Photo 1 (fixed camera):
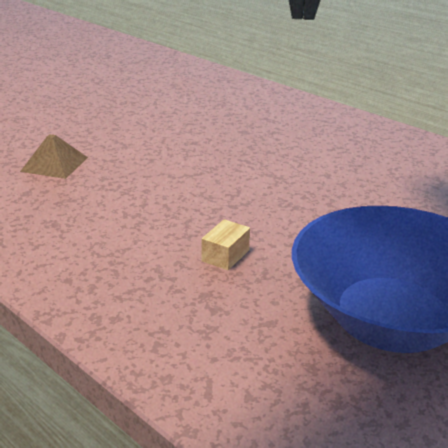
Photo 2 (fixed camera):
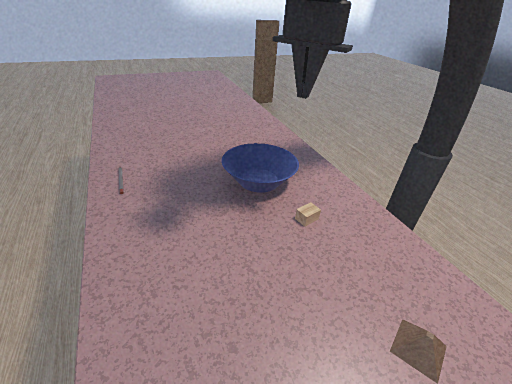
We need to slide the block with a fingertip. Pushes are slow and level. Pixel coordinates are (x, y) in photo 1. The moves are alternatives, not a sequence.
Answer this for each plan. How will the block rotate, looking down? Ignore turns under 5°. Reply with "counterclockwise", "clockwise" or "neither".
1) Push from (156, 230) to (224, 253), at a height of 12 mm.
counterclockwise
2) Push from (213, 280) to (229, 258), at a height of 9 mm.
counterclockwise
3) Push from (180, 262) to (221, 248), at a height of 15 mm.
counterclockwise
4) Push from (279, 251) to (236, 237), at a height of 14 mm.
counterclockwise
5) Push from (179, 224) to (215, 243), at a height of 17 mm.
counterclockwise
